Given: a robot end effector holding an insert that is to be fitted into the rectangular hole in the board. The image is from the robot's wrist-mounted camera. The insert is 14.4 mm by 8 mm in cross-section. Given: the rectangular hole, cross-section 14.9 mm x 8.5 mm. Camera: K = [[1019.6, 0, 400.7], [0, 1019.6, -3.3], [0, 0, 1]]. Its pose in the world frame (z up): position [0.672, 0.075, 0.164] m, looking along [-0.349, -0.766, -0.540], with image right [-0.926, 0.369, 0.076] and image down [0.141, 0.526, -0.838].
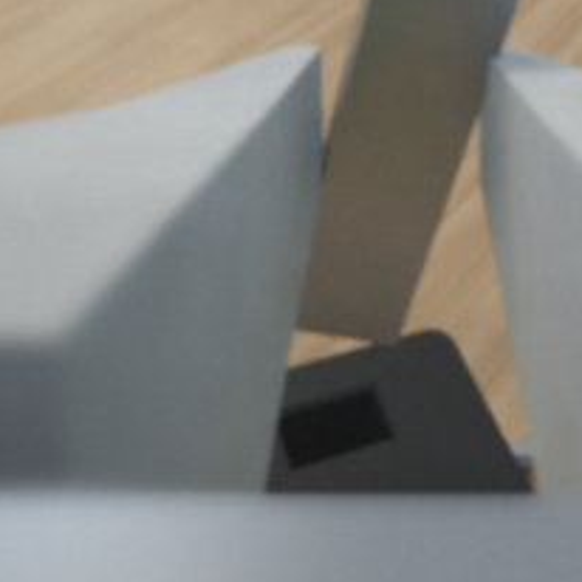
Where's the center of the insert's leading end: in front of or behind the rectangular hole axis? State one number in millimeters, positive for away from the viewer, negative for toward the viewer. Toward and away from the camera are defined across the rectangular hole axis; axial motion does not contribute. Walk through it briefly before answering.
Bottom at (342, 312), rectangular hole at (334, 424)
Gap along the axis ≈ 24.1 mm
Pushed straight in, it lands at (335, 425)
Its miss has a component of 1.2 px toward the viewer
Scale that way ≈ 6.28 px/mm
Offset = 1.2 / 6.28 = 0.2 mm
Answer: -0.2
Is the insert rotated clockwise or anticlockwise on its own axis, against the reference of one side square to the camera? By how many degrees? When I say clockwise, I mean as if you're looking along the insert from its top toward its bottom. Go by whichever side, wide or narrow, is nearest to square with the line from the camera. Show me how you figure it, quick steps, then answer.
Across its bottom, its midline runs from (287, 303) to (396, 320)
Square to the camera, that would run from (289, 295) to (395, 328)
So it's rolled about 11° anticlockwise
Answer: 11 deg anticlockwise
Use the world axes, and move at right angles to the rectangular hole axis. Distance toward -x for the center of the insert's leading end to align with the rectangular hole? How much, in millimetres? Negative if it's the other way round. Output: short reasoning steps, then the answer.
Move to the right ≈ 0.0 mm, along [-0.93, 0.37, 0.00]
Move away from the viewer ≈ 0.2 mm, along [-0.37, -0.93, 0.00]
x: 0.0 × -0.93 + 0.2 × -0.37 = -0.1 mm
Answer: 0.1
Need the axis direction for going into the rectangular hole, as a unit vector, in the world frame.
[0.00, 0.00, -1.00]
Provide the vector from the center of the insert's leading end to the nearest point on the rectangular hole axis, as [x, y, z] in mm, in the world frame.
[0.0, -0.2, 0.0]
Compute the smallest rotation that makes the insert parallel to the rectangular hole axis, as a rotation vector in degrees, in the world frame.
[4, 8, 0]
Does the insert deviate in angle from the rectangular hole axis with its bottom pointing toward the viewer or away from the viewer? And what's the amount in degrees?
1 deg away
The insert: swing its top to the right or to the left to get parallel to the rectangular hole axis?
left
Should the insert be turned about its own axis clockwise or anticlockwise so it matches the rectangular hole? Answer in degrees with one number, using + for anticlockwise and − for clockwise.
22
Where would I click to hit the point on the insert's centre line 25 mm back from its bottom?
(383, 174)
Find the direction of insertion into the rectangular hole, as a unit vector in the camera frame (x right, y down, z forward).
[-0.08, 0.84, 0.54]
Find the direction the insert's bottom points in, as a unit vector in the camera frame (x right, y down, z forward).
[-0.22, 0.81, 0.55]
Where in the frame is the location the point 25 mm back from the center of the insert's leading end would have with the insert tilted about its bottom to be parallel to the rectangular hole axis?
(352, 168)
